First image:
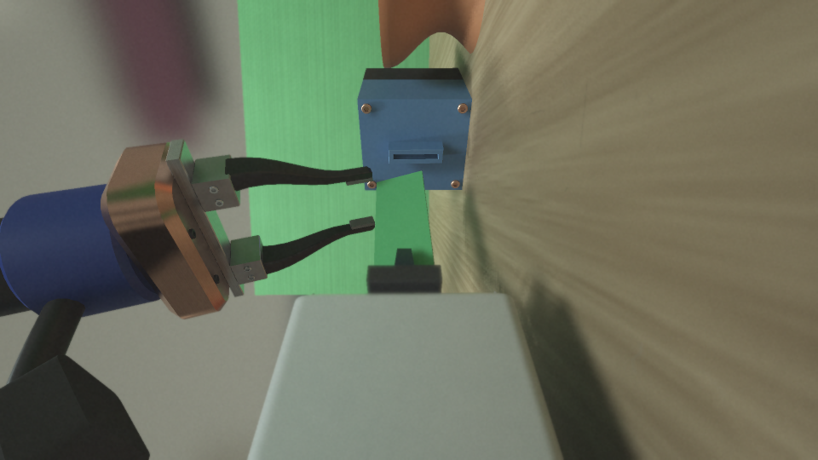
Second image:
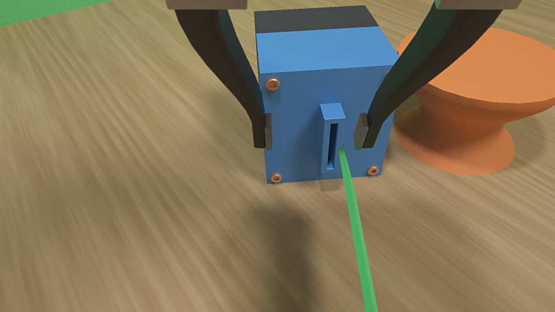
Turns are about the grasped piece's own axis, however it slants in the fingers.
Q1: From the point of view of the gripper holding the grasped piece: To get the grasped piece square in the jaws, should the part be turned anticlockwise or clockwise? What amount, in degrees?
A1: clockwise, 15.9 degrees
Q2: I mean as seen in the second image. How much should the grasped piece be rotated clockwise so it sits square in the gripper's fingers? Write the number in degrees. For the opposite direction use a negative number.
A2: +15.9
